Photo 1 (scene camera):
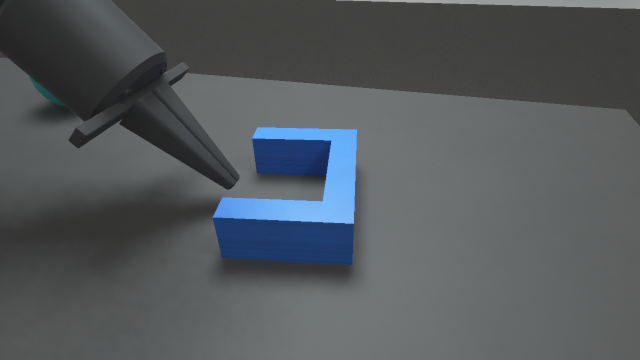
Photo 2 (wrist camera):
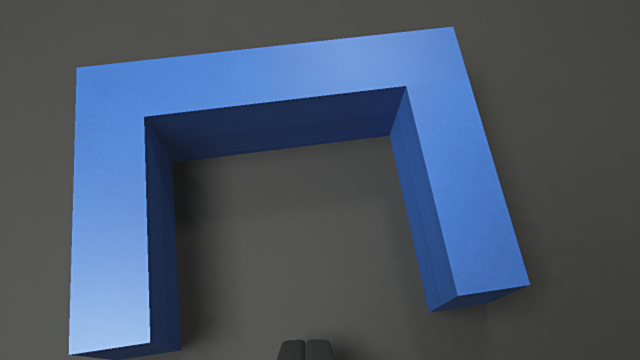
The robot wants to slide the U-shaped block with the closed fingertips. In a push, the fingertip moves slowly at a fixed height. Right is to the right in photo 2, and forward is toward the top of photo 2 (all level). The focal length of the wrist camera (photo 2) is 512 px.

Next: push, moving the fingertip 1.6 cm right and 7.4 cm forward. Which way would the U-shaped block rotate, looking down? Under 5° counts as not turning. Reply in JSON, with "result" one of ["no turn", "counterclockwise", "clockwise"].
{"result": "counterclockwise"}

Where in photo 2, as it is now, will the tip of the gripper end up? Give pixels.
[365, 79]

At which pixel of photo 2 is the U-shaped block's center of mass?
[284, 159]

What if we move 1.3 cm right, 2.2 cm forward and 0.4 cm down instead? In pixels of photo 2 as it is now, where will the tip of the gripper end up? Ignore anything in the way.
[357, 259]

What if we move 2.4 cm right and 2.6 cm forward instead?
[403, 240]
